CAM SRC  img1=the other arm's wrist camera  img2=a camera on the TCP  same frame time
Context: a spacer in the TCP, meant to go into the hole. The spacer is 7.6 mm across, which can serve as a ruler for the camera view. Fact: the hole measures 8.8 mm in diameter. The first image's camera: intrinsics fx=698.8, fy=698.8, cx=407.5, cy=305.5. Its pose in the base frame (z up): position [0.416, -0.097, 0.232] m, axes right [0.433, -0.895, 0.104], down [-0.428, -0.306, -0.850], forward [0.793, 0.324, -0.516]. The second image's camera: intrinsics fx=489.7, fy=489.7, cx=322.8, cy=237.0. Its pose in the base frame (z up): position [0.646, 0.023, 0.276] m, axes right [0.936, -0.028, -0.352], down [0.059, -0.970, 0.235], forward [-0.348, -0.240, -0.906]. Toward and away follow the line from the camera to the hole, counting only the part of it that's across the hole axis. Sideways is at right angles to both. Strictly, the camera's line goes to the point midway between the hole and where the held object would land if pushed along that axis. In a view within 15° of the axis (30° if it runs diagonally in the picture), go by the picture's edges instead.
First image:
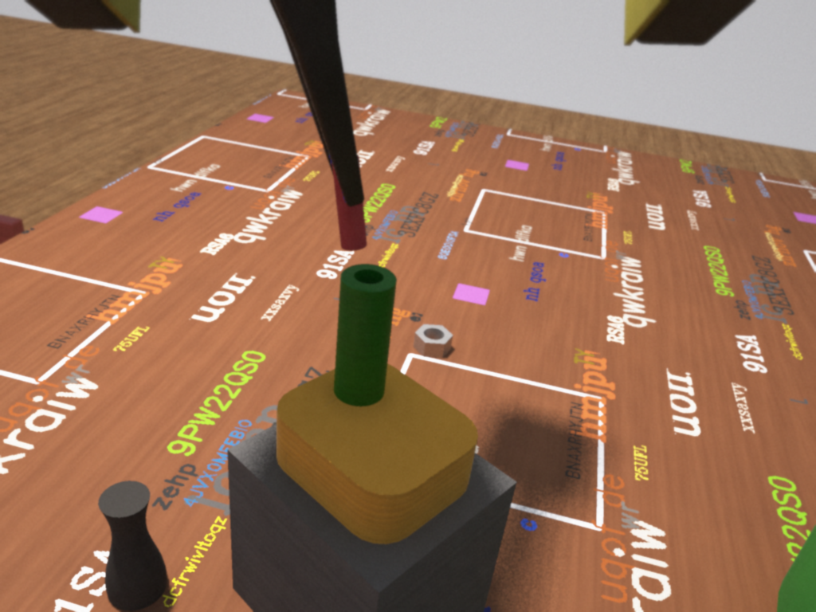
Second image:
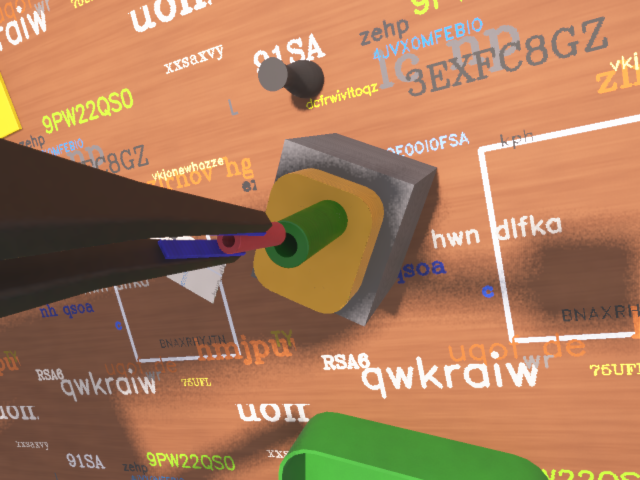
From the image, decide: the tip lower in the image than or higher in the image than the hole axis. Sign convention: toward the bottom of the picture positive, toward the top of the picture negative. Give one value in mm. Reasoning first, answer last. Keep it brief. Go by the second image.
Tip at (274, 233), hole at (285, 245)
Gap along the axis ≈ 8.2 mm
Pushed straight in, it lands at (285, 228)
Its miss has a component of 14.7 px toward the top of the picture
Scale that way ≈ 3.01 px/mm
Offset = 14.7 / 3.01 = 4.9 mm
Answer: -4.9

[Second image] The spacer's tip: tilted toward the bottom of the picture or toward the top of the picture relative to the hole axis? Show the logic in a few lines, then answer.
Tip at (274, 233)
20 mm back along its center line: (241, 238)
If it were straight, that would be at (243, 249)
The difference has a component of 11.1 px toward the top of the picture
At about 3.59 px/mm, that's 11.1 / 3.59 = 3.1 mm
Its back end leans asin(3.1 / 20) = 9° that way, so its tip points toward the bottom of the picture
Answer: down

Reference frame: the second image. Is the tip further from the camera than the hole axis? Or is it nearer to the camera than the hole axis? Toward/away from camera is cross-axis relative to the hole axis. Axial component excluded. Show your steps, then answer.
The second image: tip at (274, 233), hole at (285, 245)
The first image: tip at (354, 245), hole at (368, 276)
Let g be the gap along the axis, d the offset away from the second image's camera, and s the offset downward in the second image
s ≈ -4.9 mm
In the second image it looks 1.0 mm out along the axis: 0.49 g + 0.87 d + 0.03 s = 1.0
In the first image it looks 8.6 mm out along the axis: 0.87 g - 0.48 d + 0.03 s = 8.6
Solving: g = 8.2 mm, d = -3.3 mm
Answer: nearer
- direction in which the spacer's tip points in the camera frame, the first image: [0.05, 0.88, 0.48]
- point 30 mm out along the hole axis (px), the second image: (240, 271)
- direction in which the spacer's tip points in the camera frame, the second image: [0.38, -0.07, 0.92]
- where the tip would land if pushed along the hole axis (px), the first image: (352, 270)

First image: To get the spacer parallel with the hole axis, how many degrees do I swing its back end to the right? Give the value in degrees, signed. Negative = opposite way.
9
